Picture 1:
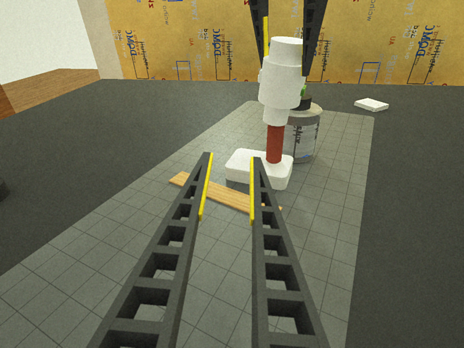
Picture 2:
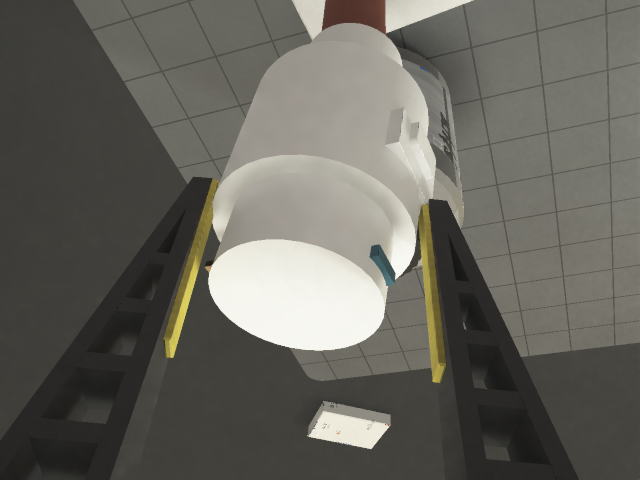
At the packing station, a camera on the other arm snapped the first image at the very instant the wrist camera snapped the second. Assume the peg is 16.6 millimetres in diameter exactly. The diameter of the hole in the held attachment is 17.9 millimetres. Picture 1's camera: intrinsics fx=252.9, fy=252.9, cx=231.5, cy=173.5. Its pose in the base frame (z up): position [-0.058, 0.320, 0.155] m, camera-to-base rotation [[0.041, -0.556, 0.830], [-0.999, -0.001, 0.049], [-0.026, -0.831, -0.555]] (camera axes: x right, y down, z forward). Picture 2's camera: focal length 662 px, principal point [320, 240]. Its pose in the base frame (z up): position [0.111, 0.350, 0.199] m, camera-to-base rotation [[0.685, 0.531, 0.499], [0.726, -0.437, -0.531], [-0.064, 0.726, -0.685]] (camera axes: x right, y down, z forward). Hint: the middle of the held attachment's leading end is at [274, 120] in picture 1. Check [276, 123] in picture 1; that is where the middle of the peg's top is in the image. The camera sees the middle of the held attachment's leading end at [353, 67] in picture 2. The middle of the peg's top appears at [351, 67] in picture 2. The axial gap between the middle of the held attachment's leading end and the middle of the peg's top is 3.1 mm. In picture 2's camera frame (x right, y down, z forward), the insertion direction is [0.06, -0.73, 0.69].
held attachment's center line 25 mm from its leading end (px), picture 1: [279, 95]
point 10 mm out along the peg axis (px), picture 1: [277, 113]
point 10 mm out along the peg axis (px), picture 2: [350, 91]
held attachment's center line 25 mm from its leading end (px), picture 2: [336, 133]
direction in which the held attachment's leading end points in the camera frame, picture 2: [0.17, -0.73, 0.66]
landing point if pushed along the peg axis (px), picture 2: [353, 60]
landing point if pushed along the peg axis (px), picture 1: [274, 123]
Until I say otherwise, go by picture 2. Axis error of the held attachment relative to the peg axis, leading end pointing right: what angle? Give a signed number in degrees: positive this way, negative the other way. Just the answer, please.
6
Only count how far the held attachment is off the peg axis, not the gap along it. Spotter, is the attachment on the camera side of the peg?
Yes
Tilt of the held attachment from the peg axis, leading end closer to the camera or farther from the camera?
closer
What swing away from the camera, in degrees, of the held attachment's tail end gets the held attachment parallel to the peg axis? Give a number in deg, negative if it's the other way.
-2
